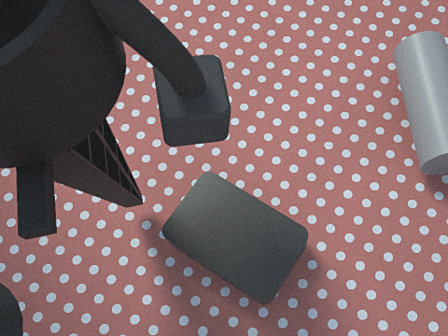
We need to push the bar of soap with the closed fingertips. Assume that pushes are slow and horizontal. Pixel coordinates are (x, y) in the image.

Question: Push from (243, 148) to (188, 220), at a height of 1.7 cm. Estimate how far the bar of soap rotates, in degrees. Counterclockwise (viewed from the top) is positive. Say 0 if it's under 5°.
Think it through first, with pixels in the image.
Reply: In the image, it goes mostly down.
The center of mass is at (236, 237).
The push's line passes left of the center of mass.
Pushing down, left of the center of mass, turns it counterclockwise.
Answer: 38
